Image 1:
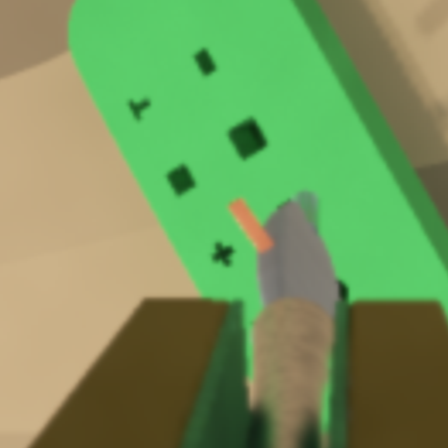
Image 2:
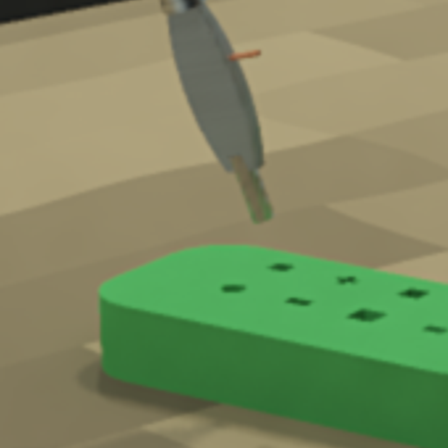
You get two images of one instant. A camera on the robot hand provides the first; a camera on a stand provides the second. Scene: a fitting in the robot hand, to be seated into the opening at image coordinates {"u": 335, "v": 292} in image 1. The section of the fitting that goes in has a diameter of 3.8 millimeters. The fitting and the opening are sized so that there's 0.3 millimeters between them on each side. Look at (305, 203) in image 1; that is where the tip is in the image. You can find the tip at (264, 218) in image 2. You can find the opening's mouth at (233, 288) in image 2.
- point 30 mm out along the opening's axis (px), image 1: (264, 363)
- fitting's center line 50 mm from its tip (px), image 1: (287, 414)
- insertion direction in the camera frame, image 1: [0.26, -0.15, 0.96]
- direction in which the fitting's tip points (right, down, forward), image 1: [-0.03, -0.27, 0.96]
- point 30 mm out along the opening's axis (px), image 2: (228, 113)
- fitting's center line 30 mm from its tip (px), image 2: (200, 46)
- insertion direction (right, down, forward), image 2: [0.00, 0.96, 0.29]
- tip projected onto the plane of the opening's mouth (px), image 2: (266, 318)
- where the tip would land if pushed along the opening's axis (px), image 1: (341, 182)

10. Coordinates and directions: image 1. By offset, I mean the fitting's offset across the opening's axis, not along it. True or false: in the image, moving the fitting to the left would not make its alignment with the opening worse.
True

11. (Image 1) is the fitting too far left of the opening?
no

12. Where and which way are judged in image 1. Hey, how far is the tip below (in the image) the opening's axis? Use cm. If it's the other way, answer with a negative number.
-1.70

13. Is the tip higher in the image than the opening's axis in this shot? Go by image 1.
yes

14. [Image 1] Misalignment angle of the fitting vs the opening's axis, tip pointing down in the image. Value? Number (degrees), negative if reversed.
-7

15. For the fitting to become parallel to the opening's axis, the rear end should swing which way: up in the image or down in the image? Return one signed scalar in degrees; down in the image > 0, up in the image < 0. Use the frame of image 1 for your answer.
-7

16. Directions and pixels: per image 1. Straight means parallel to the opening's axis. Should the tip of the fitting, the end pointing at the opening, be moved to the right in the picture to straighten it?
Yes

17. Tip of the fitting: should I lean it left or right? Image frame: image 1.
Right.

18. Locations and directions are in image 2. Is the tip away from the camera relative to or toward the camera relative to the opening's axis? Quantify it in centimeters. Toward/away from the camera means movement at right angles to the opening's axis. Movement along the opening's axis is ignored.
toward, 1.62 cm

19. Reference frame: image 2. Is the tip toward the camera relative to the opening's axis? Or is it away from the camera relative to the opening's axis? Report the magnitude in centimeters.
toward, 1.62 cm
